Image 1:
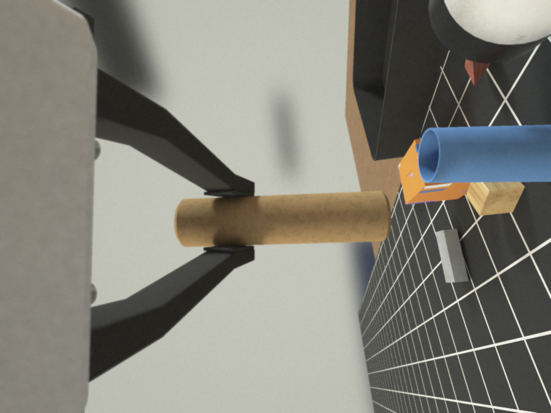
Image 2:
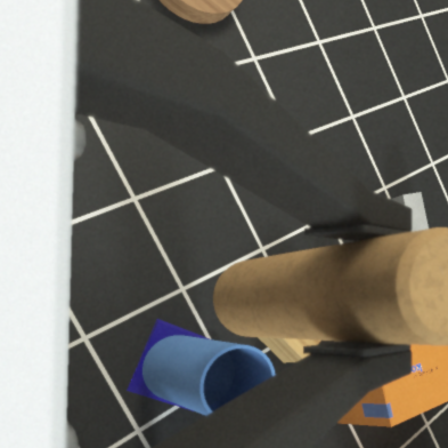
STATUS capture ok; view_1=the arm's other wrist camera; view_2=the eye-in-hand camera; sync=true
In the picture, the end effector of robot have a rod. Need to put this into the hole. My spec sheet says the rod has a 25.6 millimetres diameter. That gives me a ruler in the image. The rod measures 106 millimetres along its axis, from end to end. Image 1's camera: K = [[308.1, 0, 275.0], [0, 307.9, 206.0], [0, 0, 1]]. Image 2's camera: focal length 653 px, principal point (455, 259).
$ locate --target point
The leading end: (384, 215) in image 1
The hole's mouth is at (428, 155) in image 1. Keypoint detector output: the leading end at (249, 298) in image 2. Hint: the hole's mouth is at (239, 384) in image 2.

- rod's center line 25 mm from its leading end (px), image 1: (335, 217)
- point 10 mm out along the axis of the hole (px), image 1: (408, 156)
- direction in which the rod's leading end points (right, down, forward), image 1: [1.00, -0.04, -0.07]
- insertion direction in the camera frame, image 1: [1.00, 0.00, -0.08]
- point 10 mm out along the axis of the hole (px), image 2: (250, 387)
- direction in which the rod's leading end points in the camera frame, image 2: [-0.65, 0.07, 0.76]
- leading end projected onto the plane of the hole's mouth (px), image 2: (220, 297)
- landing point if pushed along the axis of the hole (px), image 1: (435, 215)
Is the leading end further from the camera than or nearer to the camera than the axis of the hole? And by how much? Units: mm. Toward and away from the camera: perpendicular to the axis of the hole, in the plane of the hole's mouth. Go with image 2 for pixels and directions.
13.5 mm nearer
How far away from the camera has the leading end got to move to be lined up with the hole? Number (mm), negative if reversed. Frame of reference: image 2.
13.5
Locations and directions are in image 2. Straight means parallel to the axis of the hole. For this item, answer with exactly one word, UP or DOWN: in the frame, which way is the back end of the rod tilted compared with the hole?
UP
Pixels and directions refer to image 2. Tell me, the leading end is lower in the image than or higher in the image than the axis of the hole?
higher
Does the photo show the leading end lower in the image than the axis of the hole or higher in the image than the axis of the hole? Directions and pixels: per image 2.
higher
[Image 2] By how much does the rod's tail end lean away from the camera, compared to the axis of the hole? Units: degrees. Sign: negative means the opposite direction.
-0.9
